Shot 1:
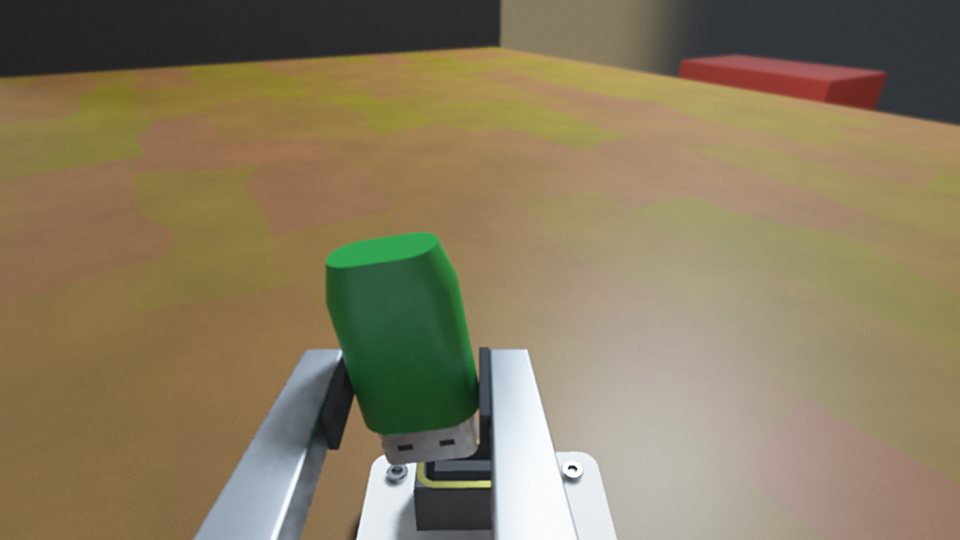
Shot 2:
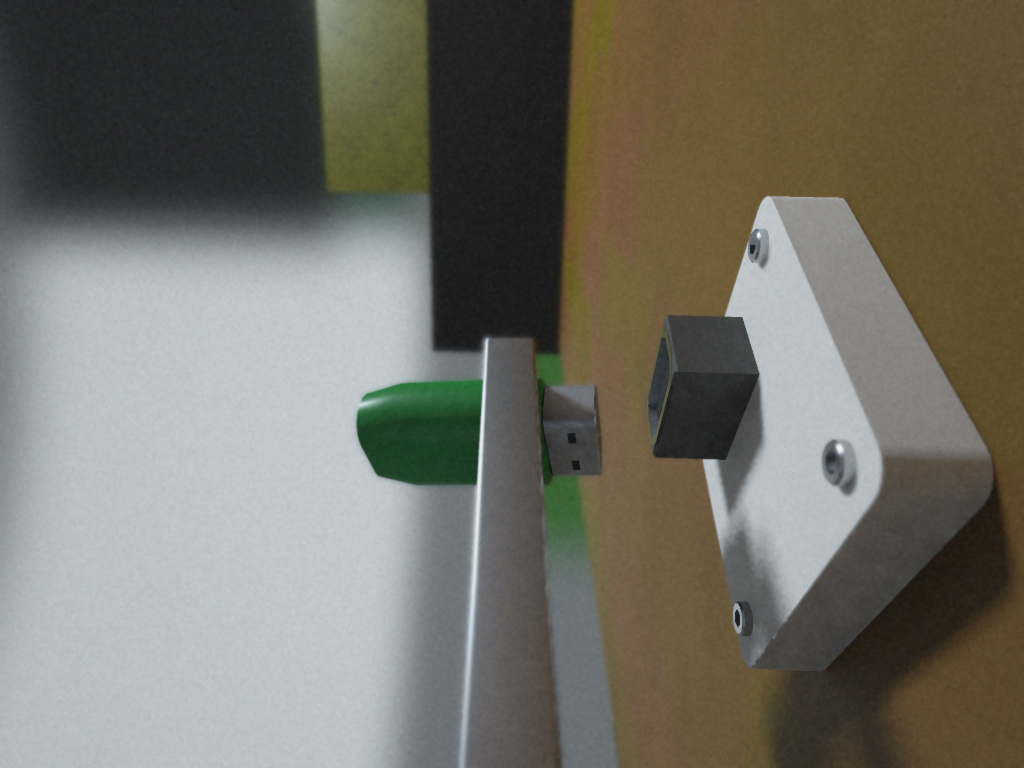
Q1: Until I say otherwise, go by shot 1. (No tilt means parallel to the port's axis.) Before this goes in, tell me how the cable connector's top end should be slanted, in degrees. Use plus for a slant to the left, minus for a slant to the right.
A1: -9°
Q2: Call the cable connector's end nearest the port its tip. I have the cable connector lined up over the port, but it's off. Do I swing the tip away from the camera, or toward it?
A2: Away from the camera.
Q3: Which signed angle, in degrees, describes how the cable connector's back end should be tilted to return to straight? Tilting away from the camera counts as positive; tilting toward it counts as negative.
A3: -4°
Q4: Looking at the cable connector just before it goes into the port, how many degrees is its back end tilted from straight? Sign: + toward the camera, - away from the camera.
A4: -4°
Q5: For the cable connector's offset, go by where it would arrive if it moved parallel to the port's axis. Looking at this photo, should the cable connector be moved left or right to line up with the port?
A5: It should be moved right.
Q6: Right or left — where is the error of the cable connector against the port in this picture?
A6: Left
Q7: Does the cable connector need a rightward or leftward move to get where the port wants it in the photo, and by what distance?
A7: Rightward, 5.9 mm
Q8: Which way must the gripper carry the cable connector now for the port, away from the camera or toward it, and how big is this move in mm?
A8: Away from the camera, 3.4 mm.
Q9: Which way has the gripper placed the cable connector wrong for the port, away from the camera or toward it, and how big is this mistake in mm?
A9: Toward the camera, 3.4 mm.
